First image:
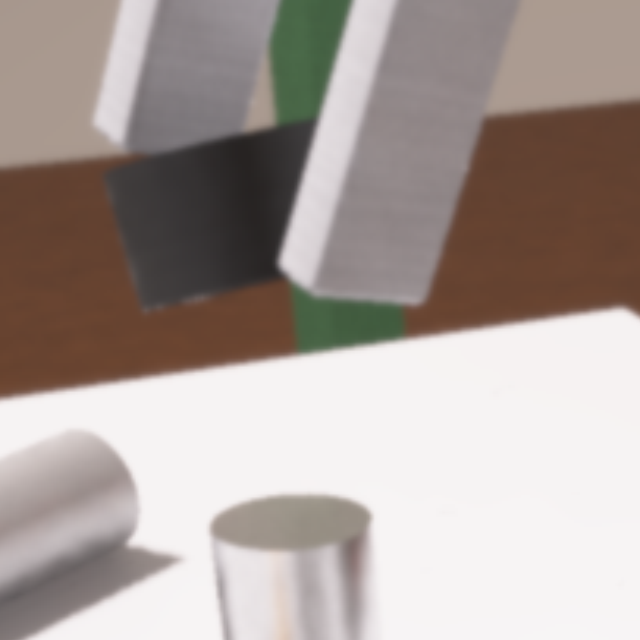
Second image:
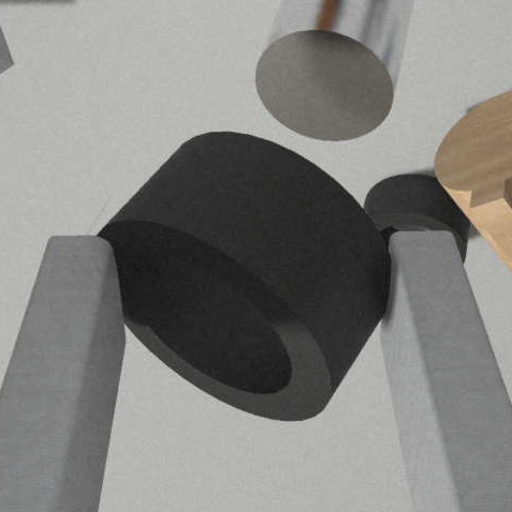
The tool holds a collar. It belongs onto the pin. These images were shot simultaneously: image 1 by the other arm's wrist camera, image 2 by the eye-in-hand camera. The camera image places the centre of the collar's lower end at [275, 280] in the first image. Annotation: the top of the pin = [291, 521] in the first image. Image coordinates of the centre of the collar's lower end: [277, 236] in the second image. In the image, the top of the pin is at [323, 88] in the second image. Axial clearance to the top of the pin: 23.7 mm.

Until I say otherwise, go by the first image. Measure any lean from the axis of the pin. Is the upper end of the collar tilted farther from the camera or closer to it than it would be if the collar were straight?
farther
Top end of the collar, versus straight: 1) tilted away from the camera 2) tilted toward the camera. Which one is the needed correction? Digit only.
2
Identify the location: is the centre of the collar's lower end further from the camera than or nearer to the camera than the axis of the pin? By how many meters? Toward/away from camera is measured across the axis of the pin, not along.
further, 0.0005 m
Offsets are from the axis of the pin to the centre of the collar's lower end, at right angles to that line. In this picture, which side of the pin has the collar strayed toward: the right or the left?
It has strayed toward the right.
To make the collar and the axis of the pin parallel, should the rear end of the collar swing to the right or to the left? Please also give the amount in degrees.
right, 10°
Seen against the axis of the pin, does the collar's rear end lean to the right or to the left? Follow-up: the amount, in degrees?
left, 10°
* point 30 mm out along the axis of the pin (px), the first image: [259, 214]
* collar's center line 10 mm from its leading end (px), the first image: [246, 171]
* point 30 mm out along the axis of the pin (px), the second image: [262, 292]
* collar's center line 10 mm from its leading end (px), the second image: [221, 307]
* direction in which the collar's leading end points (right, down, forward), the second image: [0.51, -0.67, 0.53]
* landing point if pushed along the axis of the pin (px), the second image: [324, 82]
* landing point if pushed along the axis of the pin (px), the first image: [299, 518]
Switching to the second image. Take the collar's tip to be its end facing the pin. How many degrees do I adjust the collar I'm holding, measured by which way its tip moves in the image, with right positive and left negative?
-18°
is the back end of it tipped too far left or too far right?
left
